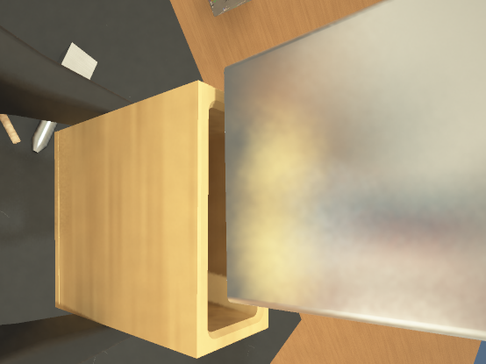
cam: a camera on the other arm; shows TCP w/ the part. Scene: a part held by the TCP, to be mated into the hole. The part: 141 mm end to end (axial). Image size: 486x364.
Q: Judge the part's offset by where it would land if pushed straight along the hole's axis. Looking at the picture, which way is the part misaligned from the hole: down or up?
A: Up

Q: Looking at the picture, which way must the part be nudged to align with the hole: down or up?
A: Down

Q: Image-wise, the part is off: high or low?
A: High

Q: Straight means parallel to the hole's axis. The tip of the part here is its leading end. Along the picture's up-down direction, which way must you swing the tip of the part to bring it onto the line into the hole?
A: Upward

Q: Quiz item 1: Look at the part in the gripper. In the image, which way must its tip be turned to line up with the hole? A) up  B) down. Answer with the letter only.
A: A

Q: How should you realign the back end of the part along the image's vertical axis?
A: Tilt it down
